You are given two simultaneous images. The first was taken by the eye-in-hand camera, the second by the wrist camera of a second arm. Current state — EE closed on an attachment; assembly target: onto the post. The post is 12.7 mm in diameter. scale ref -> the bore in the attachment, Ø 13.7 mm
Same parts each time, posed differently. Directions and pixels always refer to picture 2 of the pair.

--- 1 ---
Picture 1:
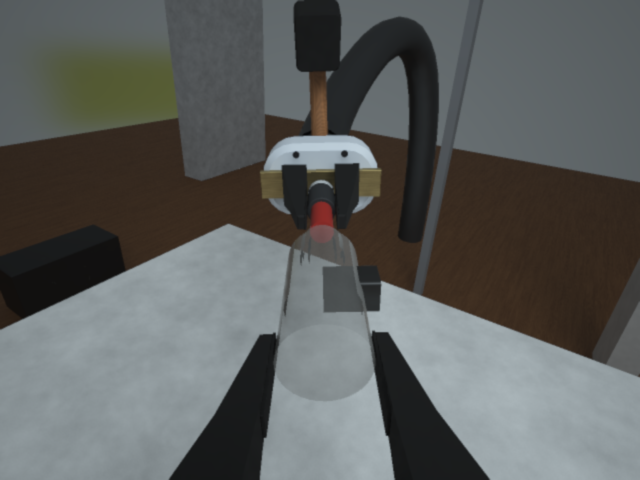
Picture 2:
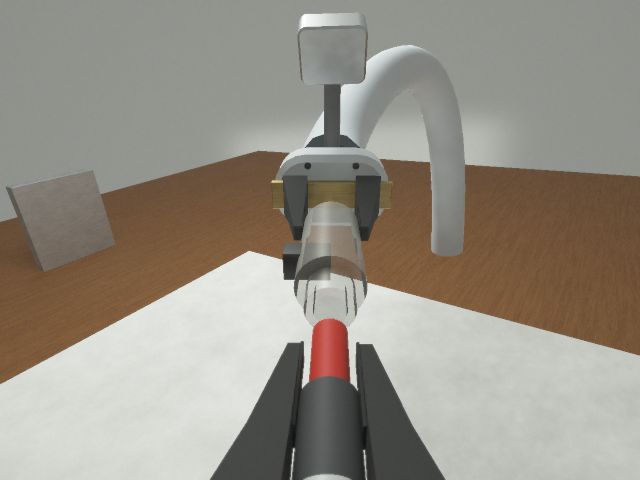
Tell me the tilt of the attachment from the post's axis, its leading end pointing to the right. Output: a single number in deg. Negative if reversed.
0
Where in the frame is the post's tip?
(330, 333)
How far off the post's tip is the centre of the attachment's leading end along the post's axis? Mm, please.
13.6 mm

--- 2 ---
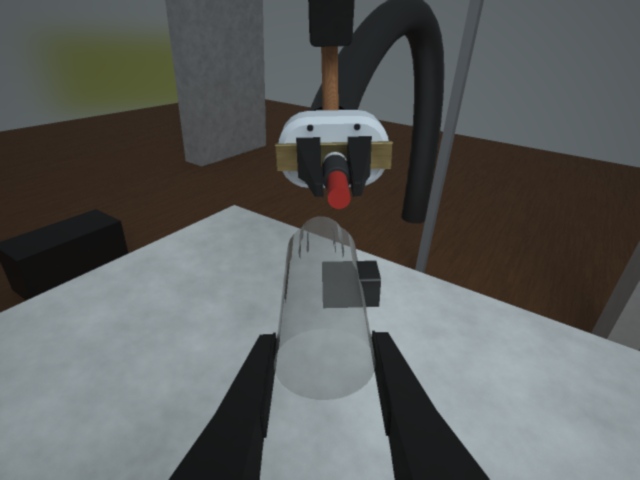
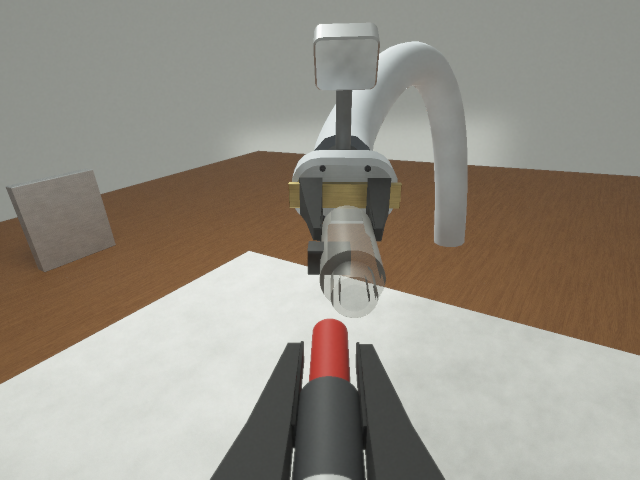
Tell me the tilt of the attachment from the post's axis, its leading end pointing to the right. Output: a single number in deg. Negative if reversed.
0
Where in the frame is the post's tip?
(330, 333)
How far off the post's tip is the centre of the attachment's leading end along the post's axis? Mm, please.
32.1 mm

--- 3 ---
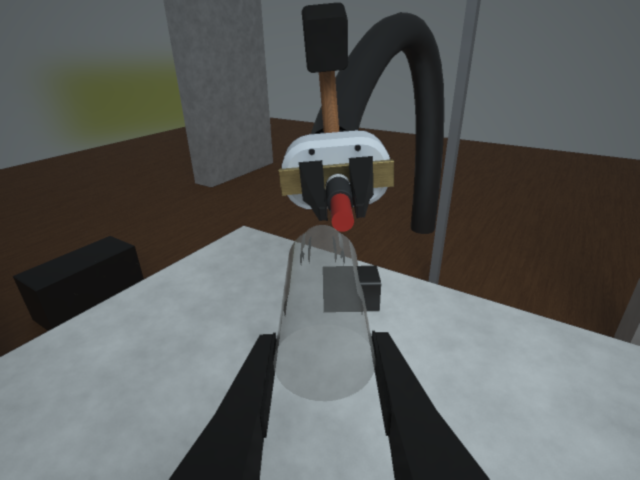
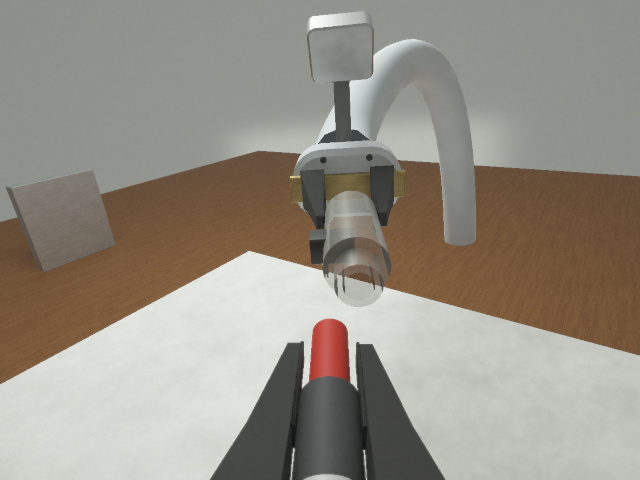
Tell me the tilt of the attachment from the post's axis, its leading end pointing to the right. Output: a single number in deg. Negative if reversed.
0
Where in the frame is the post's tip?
(330, 333)
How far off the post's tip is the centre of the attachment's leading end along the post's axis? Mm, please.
29.1 mm
